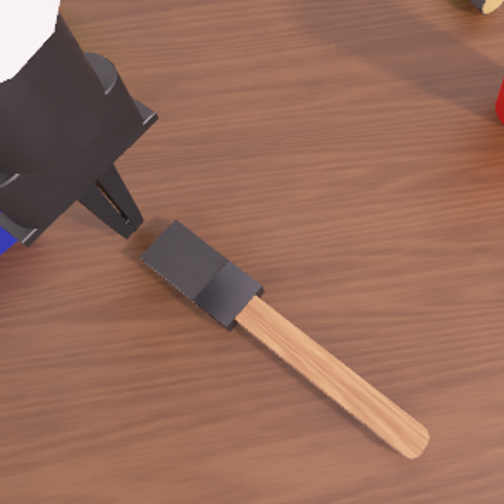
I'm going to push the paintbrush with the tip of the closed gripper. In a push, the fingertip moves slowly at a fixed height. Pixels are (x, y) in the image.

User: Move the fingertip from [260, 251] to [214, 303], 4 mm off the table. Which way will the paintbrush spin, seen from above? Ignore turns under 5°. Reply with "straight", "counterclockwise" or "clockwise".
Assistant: counterclockwise
